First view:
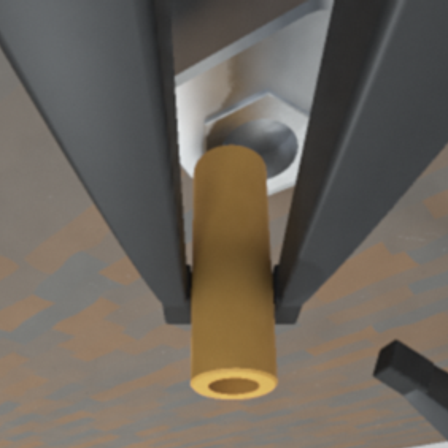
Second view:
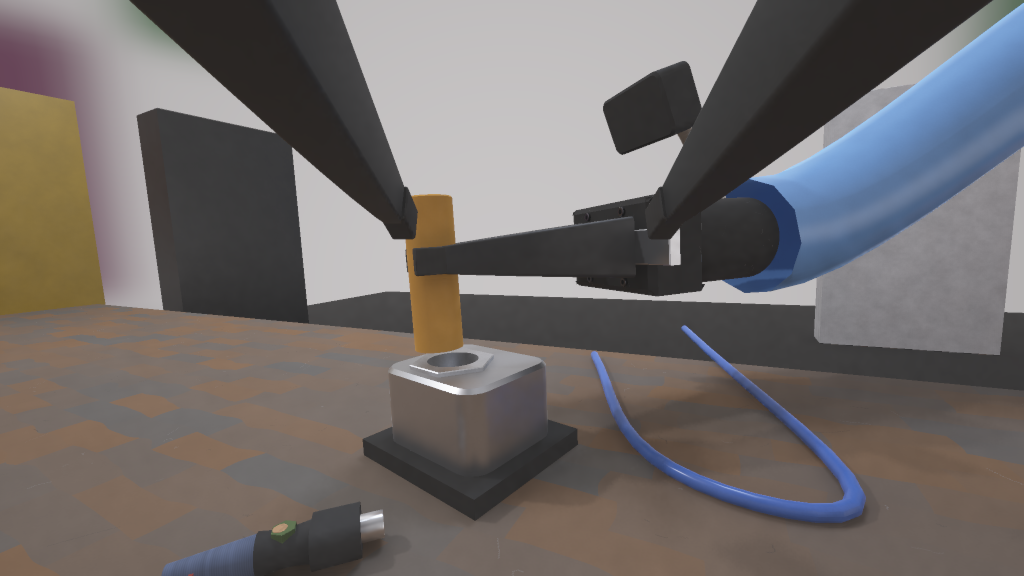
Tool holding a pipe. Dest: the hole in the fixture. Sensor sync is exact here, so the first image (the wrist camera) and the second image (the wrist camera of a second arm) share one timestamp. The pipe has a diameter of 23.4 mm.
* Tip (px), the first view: (229,174)
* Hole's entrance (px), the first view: (259,152)
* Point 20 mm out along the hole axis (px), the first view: (263,202)
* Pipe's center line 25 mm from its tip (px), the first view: (231,239)
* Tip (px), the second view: (439,347)
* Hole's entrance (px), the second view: (453,359)
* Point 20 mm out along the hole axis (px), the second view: (450,317)
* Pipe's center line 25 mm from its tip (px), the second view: (435,296)
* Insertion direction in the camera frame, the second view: [0.04, 0.99, 0.12]
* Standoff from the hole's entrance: 4.3 mm
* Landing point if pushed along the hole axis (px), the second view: (440,355)
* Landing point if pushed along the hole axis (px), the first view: (229,164)

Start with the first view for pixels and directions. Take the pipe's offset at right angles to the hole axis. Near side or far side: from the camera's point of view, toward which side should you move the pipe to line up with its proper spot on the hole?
Near side

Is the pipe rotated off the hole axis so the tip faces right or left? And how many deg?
1.4° right

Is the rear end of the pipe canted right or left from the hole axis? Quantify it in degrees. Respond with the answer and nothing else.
1.4° left

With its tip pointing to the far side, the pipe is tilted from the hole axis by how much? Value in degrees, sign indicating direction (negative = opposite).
-0.9

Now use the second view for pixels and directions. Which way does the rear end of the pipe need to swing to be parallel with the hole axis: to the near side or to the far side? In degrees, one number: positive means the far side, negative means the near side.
-1.1
